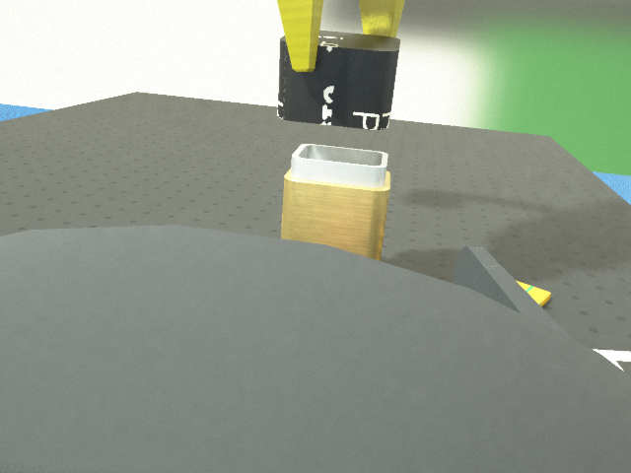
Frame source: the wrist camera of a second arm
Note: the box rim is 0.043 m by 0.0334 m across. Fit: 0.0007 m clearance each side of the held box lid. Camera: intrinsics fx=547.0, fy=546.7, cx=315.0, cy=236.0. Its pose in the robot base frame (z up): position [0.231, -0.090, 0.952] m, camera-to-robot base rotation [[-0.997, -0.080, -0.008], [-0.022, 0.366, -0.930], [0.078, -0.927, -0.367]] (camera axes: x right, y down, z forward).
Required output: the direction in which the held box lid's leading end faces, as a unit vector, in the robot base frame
[-0.01, -0.13, -0.99]
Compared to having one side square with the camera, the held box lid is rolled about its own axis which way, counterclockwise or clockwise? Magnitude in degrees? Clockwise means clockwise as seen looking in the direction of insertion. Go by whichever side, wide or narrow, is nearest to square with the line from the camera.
6° clockwise
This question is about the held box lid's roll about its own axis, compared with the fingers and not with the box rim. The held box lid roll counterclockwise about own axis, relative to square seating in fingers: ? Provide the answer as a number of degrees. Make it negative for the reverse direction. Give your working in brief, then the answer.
Across its leading end, its midline runs from (283, 107) to (390, 118)
Square in the fingers, that would run from (296, 101) to (380, 126)
So it's rolled about 31° counterclockwise
Answer: 31
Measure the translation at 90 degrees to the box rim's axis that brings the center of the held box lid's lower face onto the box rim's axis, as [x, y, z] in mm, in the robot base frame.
[-4.2, 0.2, 0.0]
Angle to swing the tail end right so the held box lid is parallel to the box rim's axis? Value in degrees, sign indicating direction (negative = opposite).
0
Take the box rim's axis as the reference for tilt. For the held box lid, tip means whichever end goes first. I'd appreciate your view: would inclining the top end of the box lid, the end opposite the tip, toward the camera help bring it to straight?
No
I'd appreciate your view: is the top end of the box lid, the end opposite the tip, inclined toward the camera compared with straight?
Yes
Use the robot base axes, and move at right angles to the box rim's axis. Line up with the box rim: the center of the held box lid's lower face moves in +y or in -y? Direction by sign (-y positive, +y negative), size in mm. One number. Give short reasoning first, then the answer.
Move right ≈ 4.2 mm, along [-1.00, 0.04, 0.00]
Move away from the camera ≈ 0.0 mm, along [-0.04, -1.00, 0.00]
y: 4.2 × 0.04 + 0.0 × -1.0 = 0.2 mm
Answer: -0.2
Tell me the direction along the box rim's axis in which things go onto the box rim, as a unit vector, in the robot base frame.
[0.00, 0.00, -1.00]
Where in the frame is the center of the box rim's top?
(341, 154)
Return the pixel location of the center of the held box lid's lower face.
(336, 113)
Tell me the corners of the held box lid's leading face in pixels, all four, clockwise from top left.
(291, 96), (391, 107), (388, 132), (274, 119)
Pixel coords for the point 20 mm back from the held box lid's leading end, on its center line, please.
(339, 68)
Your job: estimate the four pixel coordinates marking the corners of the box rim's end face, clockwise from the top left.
(302, 143), (388, 152), (386, 168), (289, 157)
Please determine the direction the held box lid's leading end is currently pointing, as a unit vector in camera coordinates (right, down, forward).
[-0.06, 0.87, 0.48]
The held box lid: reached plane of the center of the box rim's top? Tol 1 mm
No
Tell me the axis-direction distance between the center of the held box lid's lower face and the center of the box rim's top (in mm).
19.0
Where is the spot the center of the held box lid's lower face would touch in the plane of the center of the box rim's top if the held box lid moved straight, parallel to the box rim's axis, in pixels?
(332, 154)
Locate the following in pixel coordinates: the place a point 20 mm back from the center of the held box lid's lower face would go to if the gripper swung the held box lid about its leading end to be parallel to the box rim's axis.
(340, 67)
